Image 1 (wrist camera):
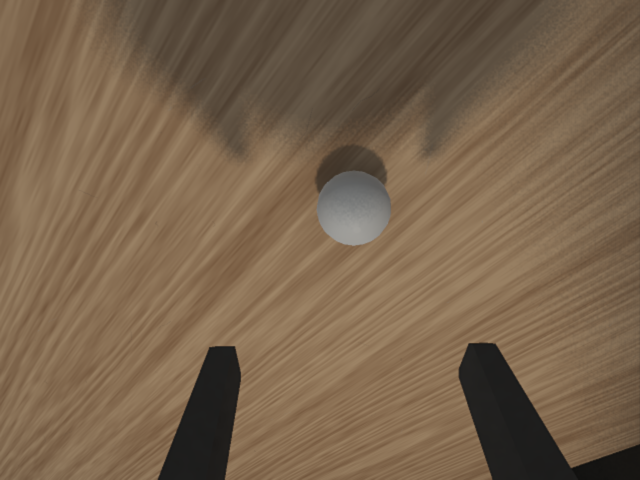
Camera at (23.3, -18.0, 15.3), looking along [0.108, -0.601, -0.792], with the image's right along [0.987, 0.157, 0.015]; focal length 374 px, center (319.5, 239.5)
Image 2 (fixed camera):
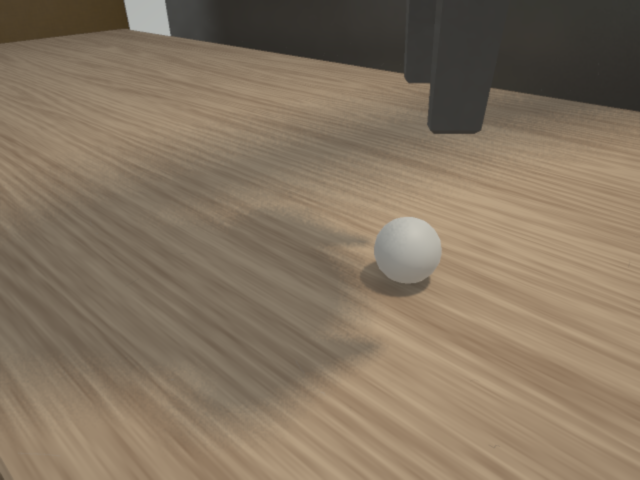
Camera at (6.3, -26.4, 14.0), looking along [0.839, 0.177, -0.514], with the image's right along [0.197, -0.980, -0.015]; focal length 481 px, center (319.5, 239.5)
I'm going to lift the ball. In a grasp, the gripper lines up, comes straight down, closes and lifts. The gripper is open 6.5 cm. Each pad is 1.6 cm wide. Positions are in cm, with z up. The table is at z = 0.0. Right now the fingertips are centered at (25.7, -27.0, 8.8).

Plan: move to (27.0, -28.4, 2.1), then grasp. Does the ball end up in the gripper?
No
